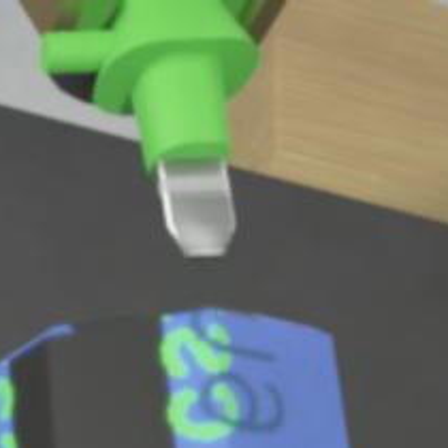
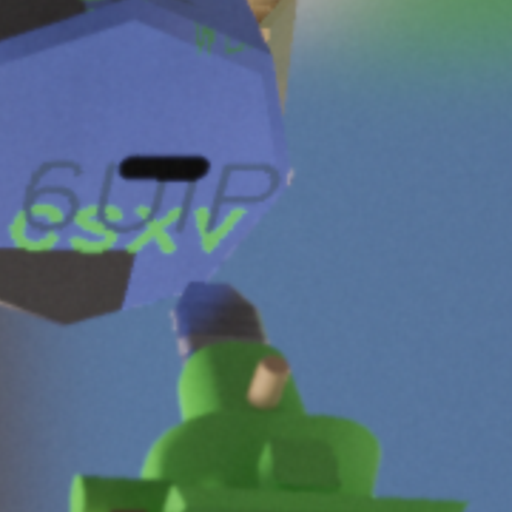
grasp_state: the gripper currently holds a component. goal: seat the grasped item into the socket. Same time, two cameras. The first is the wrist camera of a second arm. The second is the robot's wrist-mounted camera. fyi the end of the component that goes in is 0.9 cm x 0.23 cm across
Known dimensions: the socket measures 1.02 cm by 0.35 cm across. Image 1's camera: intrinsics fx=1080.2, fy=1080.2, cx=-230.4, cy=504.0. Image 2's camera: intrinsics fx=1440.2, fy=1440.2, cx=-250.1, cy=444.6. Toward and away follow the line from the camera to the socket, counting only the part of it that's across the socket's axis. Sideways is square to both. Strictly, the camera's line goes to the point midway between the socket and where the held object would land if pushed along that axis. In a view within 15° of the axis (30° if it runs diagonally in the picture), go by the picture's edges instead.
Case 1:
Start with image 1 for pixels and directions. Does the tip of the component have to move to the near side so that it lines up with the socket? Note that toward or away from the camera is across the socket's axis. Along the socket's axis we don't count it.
No
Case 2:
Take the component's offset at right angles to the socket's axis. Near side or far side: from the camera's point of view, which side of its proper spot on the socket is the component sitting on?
Near side
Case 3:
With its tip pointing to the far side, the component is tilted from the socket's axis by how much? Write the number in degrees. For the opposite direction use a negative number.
1
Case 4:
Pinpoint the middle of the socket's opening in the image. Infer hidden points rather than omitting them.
[187, 385]
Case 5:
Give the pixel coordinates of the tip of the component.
[205, 257]
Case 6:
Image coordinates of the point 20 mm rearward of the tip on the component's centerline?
[182, 122]
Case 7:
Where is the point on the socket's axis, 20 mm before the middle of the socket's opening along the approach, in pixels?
[171, 244]
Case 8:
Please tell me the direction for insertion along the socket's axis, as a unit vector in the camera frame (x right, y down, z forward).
[0.00, 0.96, -0.27]
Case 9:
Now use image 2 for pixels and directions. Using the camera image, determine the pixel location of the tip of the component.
[209, 287]
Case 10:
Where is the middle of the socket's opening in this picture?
[163, 168]
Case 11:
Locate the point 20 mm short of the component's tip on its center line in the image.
[244, 421]
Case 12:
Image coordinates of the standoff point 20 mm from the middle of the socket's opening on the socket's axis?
[201, 283]
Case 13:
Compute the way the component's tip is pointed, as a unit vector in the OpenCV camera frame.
[0.05, -0.72, 0.70]
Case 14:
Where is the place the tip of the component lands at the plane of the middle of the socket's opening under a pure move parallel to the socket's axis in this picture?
[179, 195]
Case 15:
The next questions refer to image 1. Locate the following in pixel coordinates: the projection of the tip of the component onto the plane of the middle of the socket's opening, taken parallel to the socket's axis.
[219, 373]
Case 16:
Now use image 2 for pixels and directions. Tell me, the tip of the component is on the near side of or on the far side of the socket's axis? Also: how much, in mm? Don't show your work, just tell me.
4.4 mm to the far side
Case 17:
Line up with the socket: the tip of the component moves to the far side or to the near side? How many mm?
4.4 mm to the near side
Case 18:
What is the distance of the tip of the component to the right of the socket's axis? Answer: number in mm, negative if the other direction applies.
0.7
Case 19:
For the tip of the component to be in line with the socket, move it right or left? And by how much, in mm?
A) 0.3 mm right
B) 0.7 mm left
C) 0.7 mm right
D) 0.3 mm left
B
